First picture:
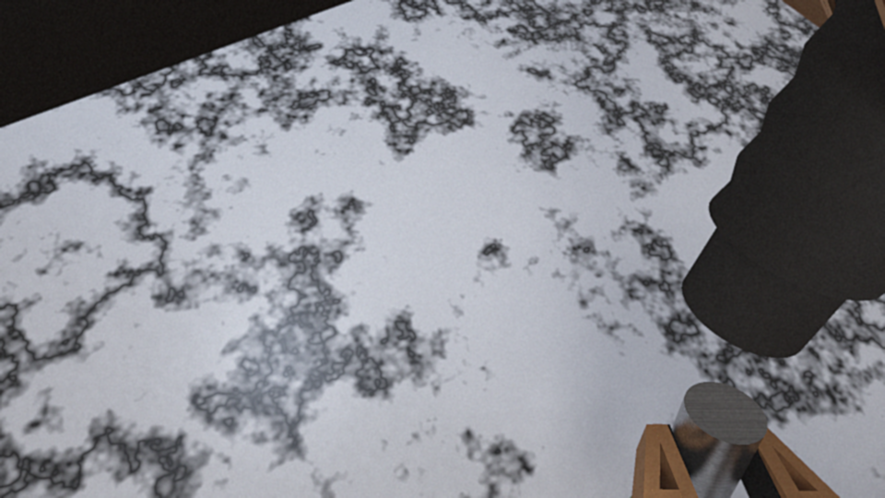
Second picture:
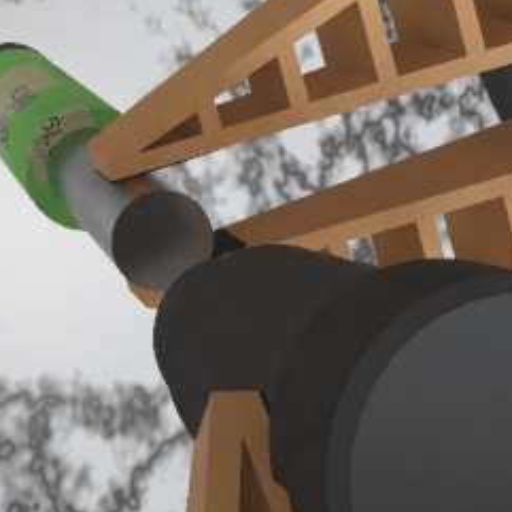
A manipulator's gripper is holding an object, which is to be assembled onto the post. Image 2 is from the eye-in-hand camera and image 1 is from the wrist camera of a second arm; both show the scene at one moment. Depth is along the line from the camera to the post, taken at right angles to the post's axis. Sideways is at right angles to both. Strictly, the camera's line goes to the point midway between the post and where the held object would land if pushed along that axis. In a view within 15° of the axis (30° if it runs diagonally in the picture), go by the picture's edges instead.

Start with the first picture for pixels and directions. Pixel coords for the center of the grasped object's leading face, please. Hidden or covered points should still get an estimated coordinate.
(740, 311)
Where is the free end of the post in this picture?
(724, 411)
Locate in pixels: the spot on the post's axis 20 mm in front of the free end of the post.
(761, 333)
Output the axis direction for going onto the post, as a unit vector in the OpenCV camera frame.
[-0.02, 0.82, 0.57]
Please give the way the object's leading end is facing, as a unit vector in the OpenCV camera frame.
[-0.21, 0.77, 0.60]
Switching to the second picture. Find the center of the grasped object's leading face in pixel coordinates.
(232, 338)
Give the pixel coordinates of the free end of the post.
(162, 241)
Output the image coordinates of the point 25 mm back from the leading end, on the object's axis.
(315, 379)
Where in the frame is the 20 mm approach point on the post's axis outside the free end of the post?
(209, 287)
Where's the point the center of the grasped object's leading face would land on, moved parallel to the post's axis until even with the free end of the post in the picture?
(171, 275)
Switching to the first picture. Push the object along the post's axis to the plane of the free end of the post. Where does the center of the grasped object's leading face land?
(698, 410)
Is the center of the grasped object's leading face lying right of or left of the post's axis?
left
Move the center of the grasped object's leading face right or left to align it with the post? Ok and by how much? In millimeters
4.1 mm right
